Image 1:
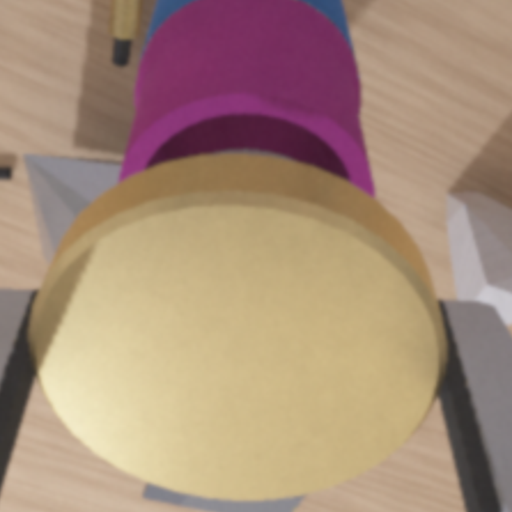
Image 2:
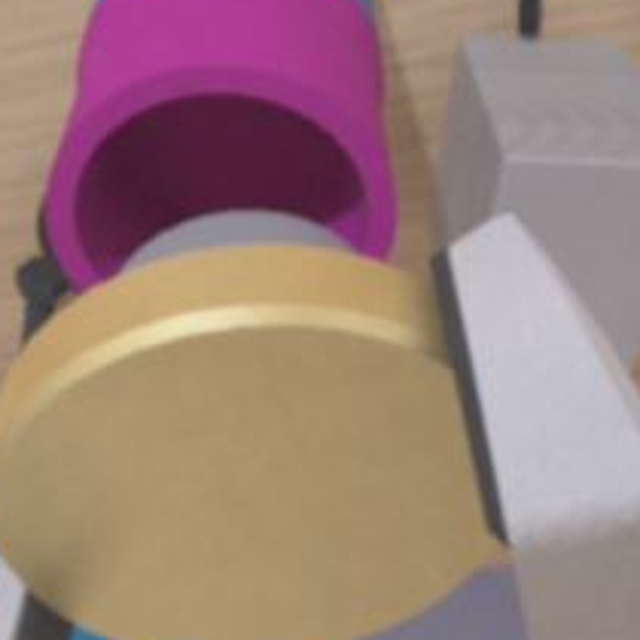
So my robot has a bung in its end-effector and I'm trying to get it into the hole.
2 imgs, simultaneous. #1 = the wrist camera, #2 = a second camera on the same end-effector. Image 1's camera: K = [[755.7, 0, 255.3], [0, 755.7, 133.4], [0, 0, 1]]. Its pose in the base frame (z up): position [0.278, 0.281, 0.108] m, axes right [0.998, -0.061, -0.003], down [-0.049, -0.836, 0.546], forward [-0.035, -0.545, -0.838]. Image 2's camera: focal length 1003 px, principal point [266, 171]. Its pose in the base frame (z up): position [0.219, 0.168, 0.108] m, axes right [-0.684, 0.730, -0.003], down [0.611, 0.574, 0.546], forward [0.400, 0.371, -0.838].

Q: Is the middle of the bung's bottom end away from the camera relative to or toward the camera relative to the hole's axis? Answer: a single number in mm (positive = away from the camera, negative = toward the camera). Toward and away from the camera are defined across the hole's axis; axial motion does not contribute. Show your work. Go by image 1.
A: Image 1: leading end at [246, 239], hole at [245, 205]
Image 2: leading end at [243, 320], hole at [221, 222]
Let g be the gap along the axis, d the offset away from image 1's camera, and s the offset to the right in image 1
s ≈ 0.2 mm
In image 1 it looks 4.6 mm out along the axis: 0.62 g + 0.78 d = 4.6
In image 2 it looks 9.9 mm out along the axis: 0.59 g - 0.56 d + 0.59 s = 9.9
Solving: g = 12.6 mm, d = -4.2 mm
Answer: -4.2
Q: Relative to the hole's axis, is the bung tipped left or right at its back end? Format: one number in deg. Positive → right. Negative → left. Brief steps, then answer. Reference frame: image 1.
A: Leading end at [246, 239]
20 mm back along its center line: [237, 346]
If it were straight, that would be at [244, 355]
The difference has a component of 6.7 px left
At about 8.8 px/mm, that's 6.7 / 8.8 = 0.8 mm
Its back end leans asin(0.8 / 20) = 2° that way, so its leading end points right
Answer: -2
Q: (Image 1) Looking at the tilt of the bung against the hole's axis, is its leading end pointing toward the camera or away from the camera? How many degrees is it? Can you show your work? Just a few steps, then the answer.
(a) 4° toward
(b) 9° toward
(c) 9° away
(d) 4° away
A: If it were straight, the bung would be seen about 41° from end-on
It's seen about 37° from end-on
Its back end leans 41 - 37 = 4° toward the camera, so its leading end points away from the camera
Answer: d
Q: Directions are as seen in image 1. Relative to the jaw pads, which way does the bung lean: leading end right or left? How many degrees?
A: Right, 2°
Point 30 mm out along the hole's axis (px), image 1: [242, 361]
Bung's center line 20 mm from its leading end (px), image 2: [256, 478]
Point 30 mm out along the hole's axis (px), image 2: [207, 424]
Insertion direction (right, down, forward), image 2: [0.00, -0.55, 0.84]
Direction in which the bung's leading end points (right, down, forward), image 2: [-0.07, -0.57, 0.82]
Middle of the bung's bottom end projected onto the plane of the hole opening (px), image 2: [246, 245]
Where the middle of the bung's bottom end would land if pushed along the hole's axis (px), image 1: [247, 183]
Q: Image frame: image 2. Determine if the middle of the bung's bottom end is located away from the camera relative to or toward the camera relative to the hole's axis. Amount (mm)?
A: Away, 3.1 mm
